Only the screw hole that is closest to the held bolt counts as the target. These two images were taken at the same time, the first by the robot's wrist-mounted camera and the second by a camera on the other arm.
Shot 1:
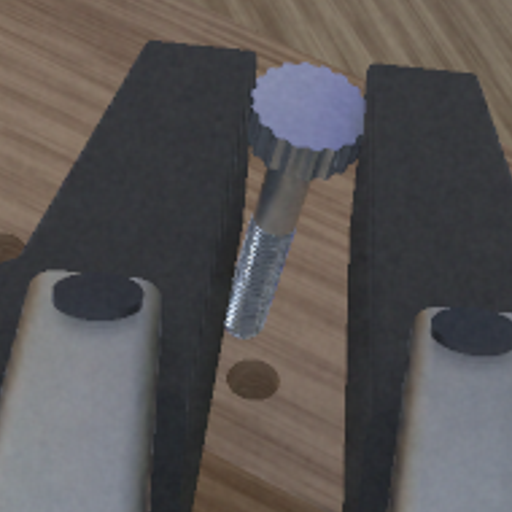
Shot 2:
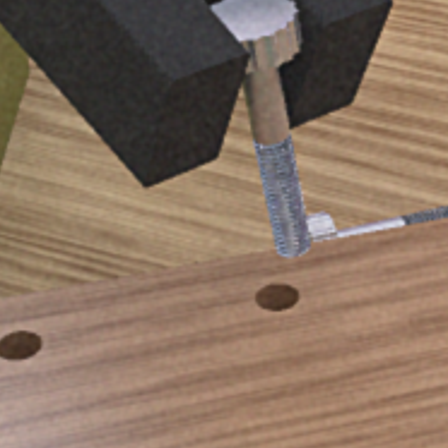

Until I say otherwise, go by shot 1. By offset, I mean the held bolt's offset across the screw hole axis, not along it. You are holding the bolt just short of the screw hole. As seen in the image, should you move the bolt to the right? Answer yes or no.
Yes

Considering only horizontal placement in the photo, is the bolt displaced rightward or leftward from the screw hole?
It's displaced leftward.

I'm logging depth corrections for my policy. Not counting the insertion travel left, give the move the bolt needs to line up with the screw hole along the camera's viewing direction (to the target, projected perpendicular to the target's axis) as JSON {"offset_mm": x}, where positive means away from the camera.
{"offset_mm": -1}

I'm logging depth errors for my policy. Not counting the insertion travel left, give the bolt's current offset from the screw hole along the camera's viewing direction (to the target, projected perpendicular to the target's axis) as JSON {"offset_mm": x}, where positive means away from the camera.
{"offset_mm": 1}

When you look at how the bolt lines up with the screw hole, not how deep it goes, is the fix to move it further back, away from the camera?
No

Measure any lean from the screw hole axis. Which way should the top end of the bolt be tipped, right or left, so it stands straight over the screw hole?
It should be tipped left.

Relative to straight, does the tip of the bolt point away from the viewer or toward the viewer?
away
